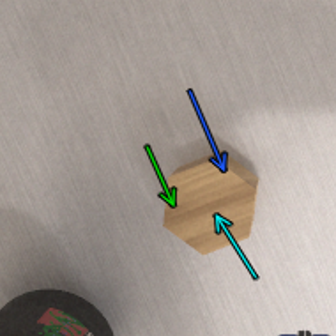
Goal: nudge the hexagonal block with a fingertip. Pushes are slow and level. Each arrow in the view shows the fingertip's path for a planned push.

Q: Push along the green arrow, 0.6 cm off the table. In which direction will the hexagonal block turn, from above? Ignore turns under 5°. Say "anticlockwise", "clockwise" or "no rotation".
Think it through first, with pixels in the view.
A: The push goes from (147, 146) to (173, 204).
In the view, it goes mostly down.
The center of mass is at (212, 201).
The push's line passes left of the center of mass.
Pushing down, left of the center of mass, turns it counterclockwise.
Answer: anticlockwise
